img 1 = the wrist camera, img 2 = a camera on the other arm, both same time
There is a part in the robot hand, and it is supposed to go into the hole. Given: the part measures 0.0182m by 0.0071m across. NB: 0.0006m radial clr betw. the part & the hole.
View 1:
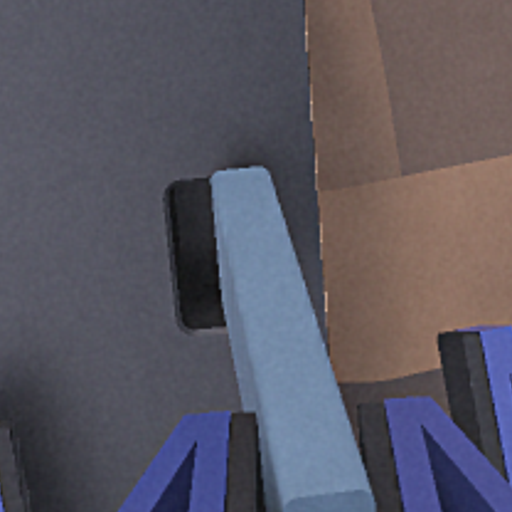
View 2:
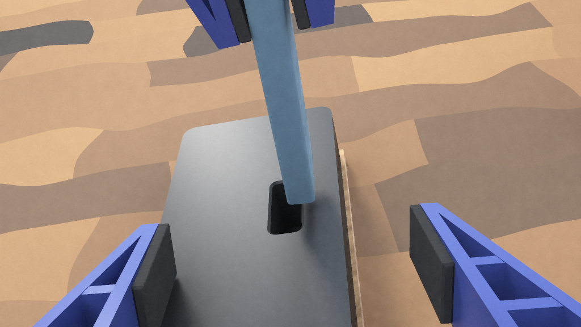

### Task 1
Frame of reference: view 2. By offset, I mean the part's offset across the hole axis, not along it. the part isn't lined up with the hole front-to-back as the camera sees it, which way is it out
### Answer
back, away from the camera
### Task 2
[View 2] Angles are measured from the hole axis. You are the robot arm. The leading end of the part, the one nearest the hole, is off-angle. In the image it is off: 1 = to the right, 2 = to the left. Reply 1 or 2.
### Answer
2
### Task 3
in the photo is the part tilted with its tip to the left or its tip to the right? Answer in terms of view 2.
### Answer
left
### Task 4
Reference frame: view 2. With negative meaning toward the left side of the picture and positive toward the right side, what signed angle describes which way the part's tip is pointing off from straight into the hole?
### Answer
-2.5°
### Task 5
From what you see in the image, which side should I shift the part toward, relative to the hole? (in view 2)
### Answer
The left
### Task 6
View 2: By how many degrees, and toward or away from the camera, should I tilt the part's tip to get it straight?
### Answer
7.0 degrees, toward the camera.
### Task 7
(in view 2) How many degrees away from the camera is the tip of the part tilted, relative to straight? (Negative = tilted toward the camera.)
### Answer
7.0°
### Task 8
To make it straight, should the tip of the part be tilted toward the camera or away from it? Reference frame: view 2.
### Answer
The tip should be tilted 7.0° toward the camera.
